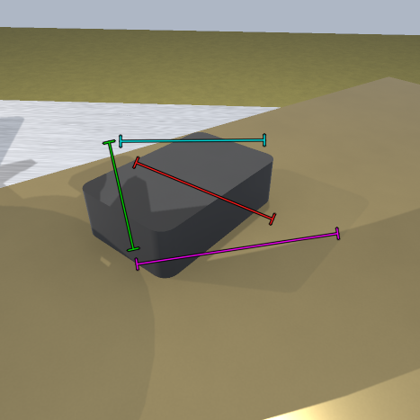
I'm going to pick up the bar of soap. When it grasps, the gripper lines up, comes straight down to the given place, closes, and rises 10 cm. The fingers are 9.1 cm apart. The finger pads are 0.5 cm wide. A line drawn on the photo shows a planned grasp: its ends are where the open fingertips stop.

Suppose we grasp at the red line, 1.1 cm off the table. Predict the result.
It's held firmly, and lifts cleanly.
